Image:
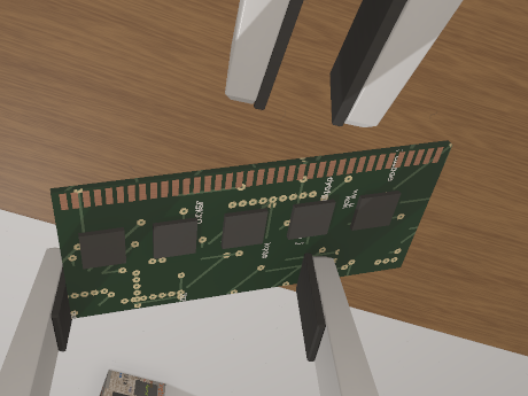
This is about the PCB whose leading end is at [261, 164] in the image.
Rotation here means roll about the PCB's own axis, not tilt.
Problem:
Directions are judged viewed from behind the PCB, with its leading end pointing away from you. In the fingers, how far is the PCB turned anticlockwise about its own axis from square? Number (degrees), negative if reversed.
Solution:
-14
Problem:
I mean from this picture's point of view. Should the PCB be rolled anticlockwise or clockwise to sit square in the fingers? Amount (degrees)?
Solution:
14° clockwise
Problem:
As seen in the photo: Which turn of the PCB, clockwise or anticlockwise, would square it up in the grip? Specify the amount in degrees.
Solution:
14° clockwise
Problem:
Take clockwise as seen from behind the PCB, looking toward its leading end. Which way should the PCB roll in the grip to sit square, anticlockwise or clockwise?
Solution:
anticlockwise
